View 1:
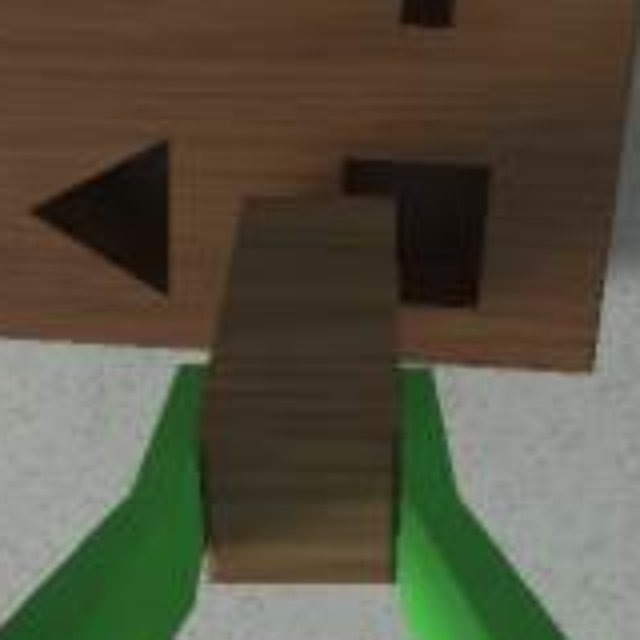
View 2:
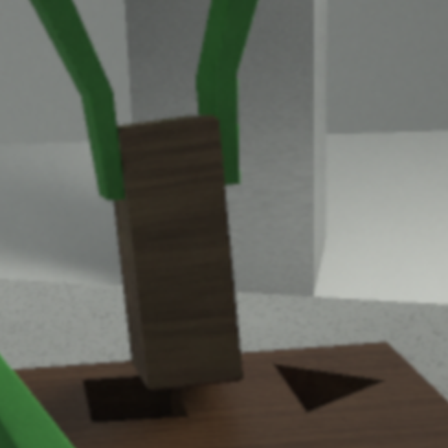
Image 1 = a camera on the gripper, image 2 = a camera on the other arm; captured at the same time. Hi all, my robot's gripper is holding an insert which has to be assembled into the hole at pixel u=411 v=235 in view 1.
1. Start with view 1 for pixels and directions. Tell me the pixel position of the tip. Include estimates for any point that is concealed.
(320, 261)

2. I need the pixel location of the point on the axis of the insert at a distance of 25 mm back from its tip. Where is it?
(315, 331)

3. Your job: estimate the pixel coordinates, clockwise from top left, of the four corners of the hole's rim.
(342, 157), (491, 166), (478, 309), (334, 300)

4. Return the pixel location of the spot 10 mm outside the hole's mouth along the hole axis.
(412, 250)

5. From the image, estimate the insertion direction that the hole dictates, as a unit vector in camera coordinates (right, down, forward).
[0.01, -0.39, 0.92]

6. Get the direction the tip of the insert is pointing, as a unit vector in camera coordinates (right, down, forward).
[0.00, -0.53, 0.85]

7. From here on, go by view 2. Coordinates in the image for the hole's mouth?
(132, 397)

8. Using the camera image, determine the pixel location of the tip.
(184, 373)

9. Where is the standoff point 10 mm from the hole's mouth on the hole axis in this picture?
(130, 365)

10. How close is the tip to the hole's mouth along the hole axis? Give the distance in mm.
3.8 mm

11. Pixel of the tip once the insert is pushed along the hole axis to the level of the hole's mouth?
(185, 385)

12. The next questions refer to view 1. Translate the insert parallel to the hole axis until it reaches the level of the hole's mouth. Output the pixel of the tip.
(321, 255)

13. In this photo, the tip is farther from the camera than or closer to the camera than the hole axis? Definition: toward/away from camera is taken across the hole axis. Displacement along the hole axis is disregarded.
Farther

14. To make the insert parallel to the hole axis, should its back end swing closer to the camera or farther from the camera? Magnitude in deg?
9 degrees closer

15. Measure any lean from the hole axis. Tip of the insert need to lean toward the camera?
No

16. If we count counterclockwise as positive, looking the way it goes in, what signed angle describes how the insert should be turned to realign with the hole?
-3°

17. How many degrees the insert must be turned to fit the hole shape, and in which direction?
3° clockwise

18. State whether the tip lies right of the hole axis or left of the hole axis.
Left

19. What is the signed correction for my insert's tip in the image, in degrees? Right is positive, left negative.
2°

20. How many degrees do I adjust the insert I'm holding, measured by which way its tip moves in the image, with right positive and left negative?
2°
